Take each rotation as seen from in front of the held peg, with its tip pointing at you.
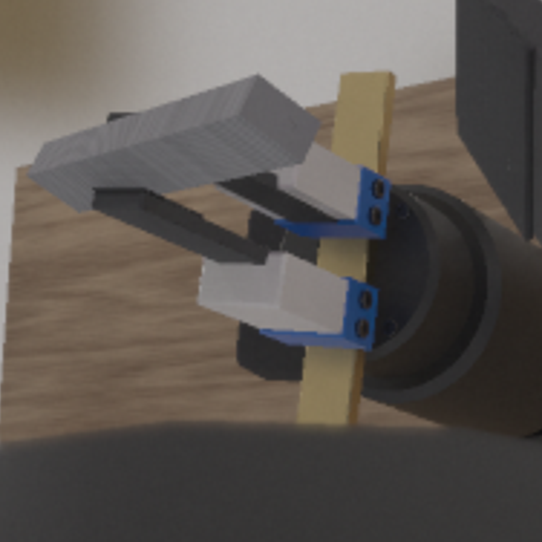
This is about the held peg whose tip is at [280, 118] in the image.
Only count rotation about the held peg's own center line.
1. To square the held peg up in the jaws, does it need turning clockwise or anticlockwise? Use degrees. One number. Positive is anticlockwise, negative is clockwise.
+19
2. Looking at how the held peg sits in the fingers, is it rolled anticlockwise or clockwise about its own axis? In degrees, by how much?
clockwise, 19°
